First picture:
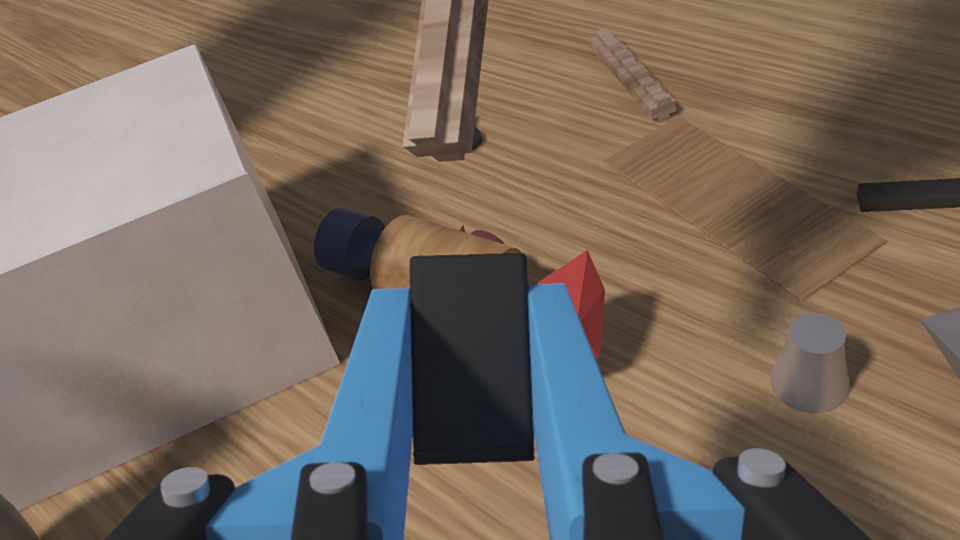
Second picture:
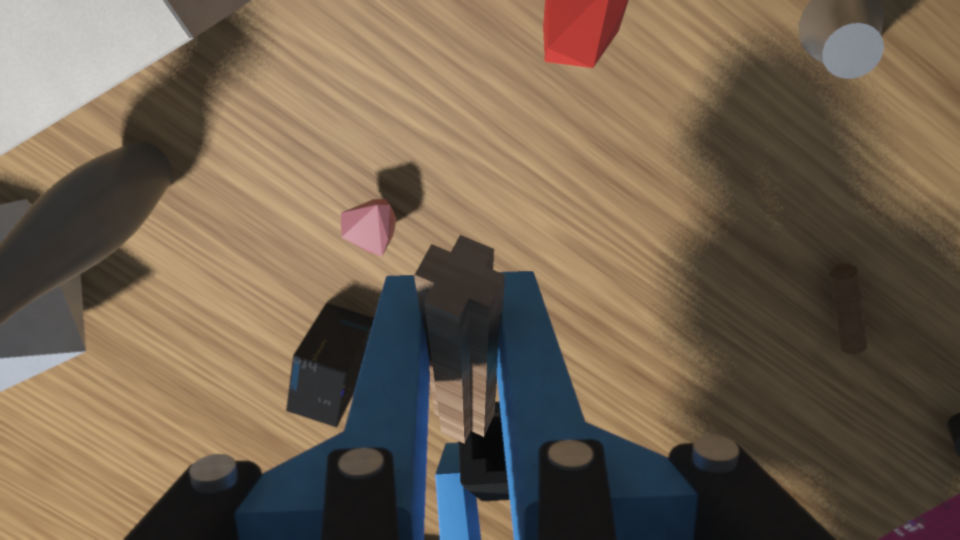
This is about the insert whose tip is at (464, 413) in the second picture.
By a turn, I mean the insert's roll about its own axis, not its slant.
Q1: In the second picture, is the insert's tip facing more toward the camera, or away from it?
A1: away
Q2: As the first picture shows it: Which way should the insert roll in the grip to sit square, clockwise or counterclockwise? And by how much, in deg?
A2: 27° clockwise
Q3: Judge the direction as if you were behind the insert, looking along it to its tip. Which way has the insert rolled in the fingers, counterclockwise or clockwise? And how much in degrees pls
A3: 27° clockwise
